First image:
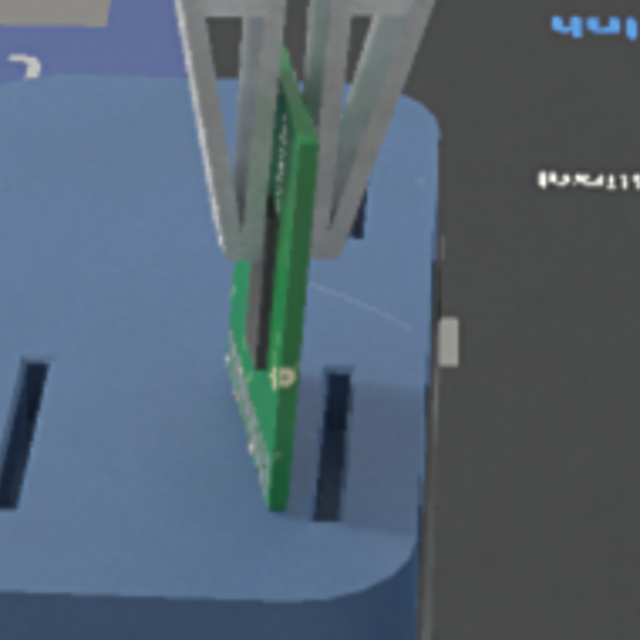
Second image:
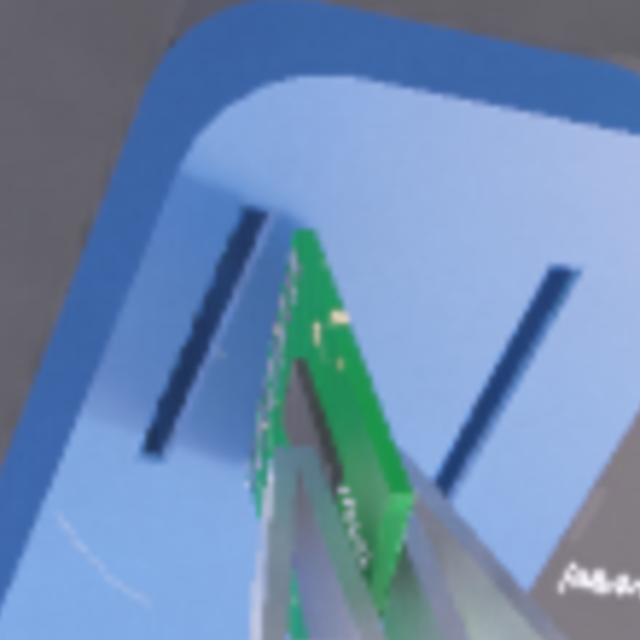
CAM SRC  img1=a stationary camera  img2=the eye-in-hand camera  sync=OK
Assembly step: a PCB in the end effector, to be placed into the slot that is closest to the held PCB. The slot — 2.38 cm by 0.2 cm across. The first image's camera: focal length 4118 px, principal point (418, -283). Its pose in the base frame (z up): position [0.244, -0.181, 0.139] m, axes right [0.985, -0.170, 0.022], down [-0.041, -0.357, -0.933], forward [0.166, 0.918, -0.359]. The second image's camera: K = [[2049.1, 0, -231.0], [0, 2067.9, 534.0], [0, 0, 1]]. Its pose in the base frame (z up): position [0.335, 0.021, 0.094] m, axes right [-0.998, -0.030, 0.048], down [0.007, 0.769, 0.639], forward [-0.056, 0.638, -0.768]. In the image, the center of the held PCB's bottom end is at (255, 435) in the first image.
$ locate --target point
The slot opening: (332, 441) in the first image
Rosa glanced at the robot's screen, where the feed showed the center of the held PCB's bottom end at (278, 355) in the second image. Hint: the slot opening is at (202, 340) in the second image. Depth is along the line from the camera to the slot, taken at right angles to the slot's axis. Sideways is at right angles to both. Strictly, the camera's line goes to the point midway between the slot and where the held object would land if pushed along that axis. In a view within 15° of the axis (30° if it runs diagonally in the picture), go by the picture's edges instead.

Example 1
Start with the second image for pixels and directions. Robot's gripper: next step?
Tilt the PCB's tail end 3° right and 2° away from the camera, pivoting on its leading end. Roll it 13° clockwise, as seen from its tail end. Shift the PCB 5.1 mm left and 3.9 mm towards the camera. Then push it straight in.
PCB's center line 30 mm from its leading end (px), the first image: (282, 111)
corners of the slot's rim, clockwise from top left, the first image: (328, 368), (351, 368), (338, 519), (313, 518)
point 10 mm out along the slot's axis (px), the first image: (334, 334)
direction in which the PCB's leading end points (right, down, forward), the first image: [-0.09, 0.93, 0.36]
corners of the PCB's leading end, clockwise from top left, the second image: (293, 226), (314, 226), (264, 472), (245, 472)
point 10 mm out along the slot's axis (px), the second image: (230, 416)
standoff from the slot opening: 0.4 mm
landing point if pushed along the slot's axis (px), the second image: (277, 352)
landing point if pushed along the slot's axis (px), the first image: (255, 439)
